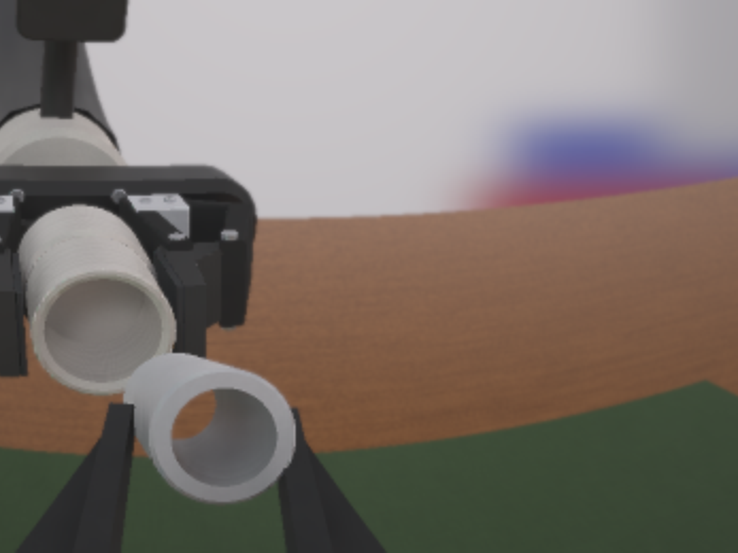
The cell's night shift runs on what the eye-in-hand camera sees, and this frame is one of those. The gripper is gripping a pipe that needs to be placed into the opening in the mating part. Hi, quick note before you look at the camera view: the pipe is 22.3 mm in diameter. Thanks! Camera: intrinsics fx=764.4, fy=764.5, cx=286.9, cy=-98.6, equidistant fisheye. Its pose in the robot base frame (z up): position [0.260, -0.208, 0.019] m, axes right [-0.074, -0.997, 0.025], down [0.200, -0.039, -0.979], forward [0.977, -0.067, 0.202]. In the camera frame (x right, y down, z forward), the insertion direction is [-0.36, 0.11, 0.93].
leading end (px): (177, 403)
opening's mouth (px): (104, 335)
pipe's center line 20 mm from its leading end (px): (193, 415)
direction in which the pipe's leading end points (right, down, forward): [-0.28, 0.50, 0.82]
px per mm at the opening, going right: 4.2
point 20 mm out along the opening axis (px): (119, 374)
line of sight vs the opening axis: 27°
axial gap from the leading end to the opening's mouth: 25.6 mm
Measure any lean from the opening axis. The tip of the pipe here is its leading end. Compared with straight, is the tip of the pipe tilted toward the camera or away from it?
The tip is tilted 24° away from the camera.
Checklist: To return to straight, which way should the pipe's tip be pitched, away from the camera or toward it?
The tip should be pitched 24° toward the camera.
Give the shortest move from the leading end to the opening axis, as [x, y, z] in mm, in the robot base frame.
[-3.6, 10.4, 5.0]
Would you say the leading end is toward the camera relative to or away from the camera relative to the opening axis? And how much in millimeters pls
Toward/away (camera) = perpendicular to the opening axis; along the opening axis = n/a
8.5 mm away
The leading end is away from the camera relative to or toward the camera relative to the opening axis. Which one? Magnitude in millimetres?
8.5 mm away
